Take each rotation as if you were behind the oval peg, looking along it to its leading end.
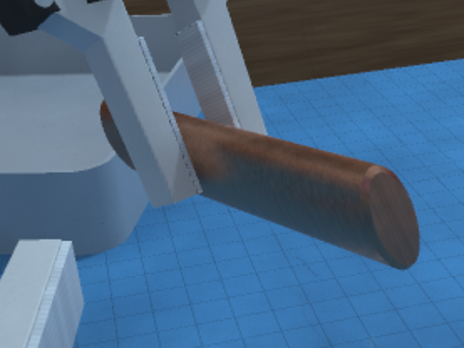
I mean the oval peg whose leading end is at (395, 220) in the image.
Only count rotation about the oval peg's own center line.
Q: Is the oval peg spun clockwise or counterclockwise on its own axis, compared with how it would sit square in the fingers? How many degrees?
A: 21 degrees clockwise
